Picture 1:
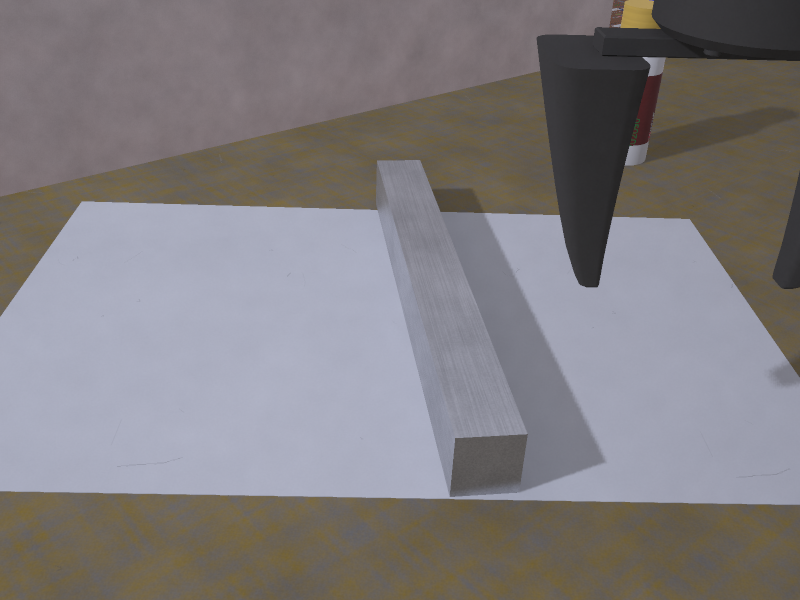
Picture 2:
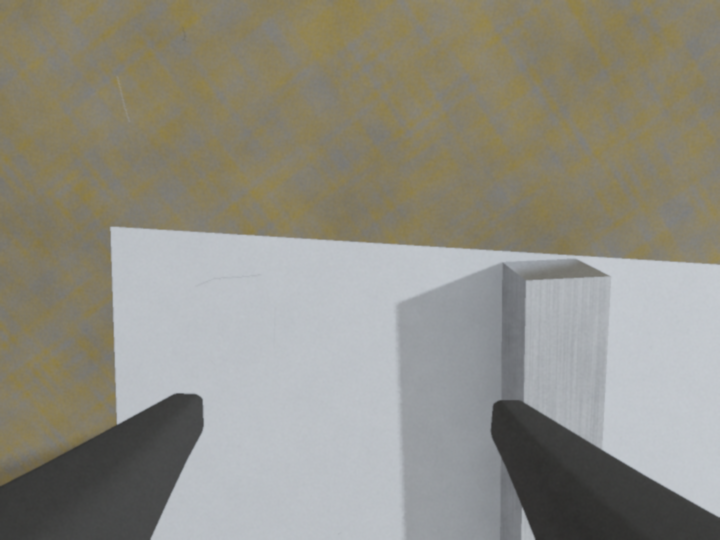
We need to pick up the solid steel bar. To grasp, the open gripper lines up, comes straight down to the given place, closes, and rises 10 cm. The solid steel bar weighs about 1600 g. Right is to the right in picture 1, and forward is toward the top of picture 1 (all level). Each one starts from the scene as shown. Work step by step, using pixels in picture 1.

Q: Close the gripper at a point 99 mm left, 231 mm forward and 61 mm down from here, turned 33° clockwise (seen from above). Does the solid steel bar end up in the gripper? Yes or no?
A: Open fingertips: (356, 163) and (448, 188)
Their height above the table: 19 mm
Way in: clear.
The fingers overlap it by 9 mm from their tips.
They meet a corner or a slope.
That's too steep for friction to hold.
Answer: No

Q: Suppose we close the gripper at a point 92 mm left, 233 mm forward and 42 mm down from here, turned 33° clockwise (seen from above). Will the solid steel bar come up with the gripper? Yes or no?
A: Open fingertips: (368, 133) and (463, 156)
Their height above the table: 39 mm
Way in: clear.
Between the pads: nothing. They close 11 mm short of it.
Answer: No
